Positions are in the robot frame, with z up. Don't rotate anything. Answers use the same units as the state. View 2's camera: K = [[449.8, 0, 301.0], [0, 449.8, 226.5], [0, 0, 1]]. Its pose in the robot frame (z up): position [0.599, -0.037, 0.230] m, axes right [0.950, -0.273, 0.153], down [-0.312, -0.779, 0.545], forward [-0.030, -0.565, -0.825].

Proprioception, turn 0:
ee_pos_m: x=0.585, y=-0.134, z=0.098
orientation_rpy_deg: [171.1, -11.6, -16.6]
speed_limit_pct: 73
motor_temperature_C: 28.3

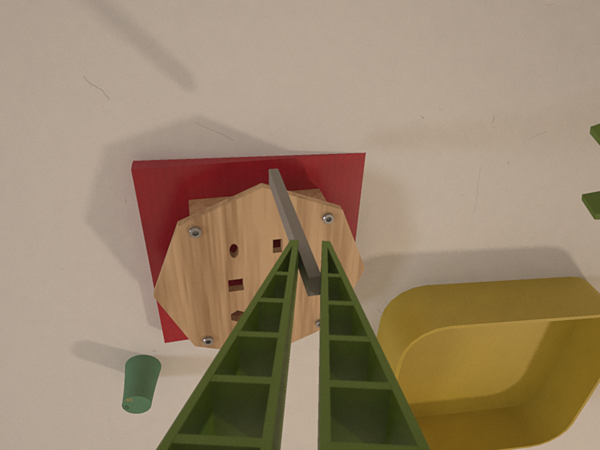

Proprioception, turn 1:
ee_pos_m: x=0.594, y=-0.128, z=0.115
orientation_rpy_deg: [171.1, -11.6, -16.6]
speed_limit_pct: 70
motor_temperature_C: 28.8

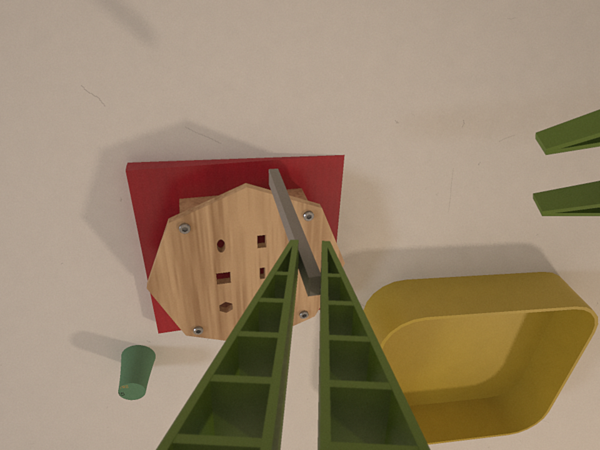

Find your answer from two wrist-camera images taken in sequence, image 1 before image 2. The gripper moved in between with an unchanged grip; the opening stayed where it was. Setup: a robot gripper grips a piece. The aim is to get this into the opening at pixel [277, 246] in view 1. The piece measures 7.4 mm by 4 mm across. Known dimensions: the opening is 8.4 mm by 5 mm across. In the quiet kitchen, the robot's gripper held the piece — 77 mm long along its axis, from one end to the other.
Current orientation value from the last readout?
[171.1, -11.6, -16.6]
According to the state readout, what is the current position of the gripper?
x=0.594, y=-0.128, z=0.115
